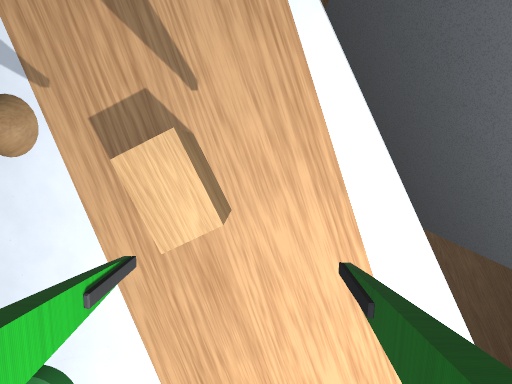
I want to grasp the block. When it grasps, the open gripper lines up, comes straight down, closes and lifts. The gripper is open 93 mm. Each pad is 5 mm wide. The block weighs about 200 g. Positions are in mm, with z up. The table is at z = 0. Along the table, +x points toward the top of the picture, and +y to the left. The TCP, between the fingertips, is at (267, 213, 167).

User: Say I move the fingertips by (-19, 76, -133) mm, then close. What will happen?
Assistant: It slips out as the fingers close.
